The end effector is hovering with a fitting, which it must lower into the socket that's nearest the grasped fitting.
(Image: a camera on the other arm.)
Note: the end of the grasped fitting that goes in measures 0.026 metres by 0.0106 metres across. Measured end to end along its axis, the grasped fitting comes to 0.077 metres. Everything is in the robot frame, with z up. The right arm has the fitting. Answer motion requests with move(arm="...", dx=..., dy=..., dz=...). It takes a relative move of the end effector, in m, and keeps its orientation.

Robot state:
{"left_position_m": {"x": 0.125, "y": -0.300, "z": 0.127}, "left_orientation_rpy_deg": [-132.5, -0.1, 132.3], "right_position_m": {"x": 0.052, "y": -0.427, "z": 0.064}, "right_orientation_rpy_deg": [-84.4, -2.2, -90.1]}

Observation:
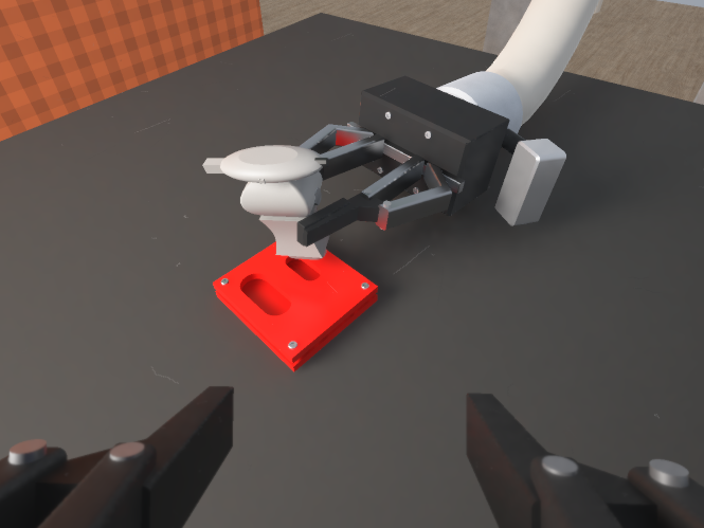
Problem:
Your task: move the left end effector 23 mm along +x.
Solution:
move(arm="left", dx=0.023, dy=0.000, dz=0.000)

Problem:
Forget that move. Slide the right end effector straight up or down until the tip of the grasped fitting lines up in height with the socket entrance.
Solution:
move(arm="right", dx=0.000, dy=0.000, dz=-0.014)
